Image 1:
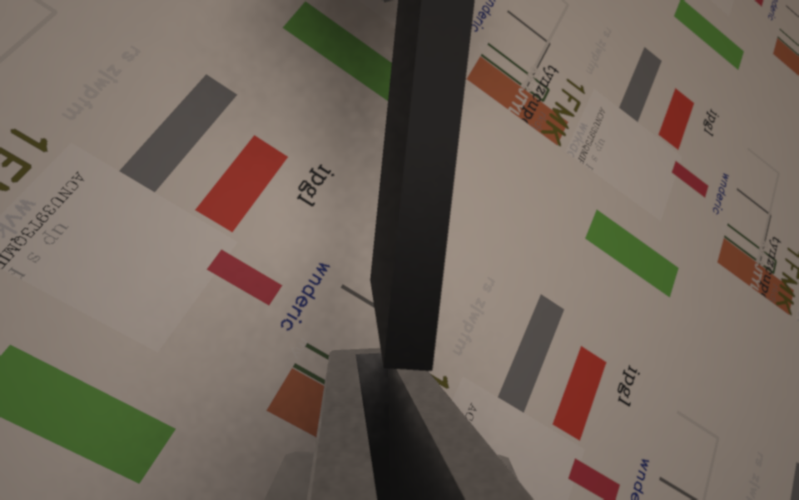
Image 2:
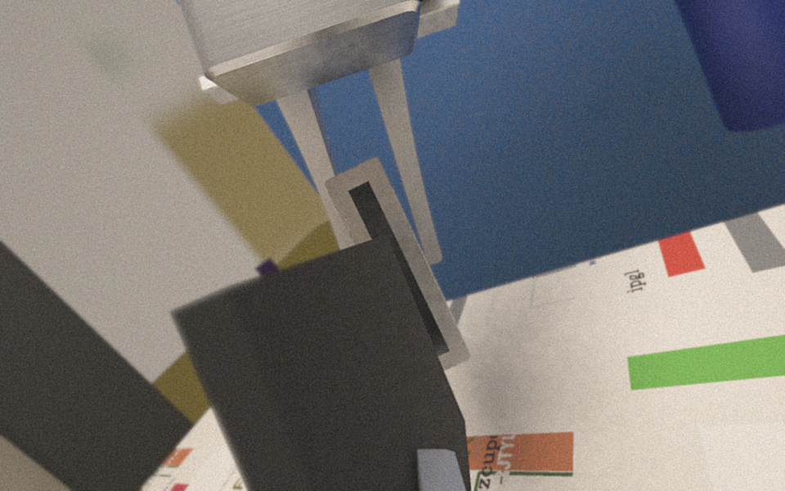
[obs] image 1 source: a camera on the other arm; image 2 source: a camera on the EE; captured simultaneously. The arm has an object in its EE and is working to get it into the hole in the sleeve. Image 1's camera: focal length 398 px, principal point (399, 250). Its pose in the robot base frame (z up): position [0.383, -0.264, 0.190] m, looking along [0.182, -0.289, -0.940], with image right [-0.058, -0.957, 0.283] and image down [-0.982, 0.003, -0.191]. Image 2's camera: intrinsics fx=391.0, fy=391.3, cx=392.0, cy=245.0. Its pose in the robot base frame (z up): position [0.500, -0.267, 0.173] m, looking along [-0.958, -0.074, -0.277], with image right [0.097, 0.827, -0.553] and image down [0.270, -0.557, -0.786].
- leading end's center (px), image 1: (388, 308)
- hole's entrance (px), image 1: (387, 398)
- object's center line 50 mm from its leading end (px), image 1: (415, 53)
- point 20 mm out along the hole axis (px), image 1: (385, 271)
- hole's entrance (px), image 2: (400, 273)
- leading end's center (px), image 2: (417, 331)
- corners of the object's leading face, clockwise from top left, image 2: (370, 241), (386, 234), (465, 420), (447, 426)
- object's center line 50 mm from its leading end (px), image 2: (399, 404)
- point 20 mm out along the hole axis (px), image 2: (403, 288)
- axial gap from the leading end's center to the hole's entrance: 1.25 cm
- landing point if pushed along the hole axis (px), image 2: (414, 318)
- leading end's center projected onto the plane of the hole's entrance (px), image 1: (389, 370)
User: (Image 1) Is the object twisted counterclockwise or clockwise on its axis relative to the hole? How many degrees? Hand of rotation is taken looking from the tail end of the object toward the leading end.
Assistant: clockwise, 2°
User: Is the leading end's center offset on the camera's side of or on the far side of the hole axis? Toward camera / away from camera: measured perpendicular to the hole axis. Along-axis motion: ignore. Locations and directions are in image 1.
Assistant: far side
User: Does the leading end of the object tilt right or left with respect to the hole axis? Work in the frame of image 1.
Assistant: left
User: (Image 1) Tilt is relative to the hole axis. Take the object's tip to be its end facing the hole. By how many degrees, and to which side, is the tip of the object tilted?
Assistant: 7° to the left
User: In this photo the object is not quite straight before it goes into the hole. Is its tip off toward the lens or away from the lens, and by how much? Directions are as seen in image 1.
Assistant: Away from the lens, 7°
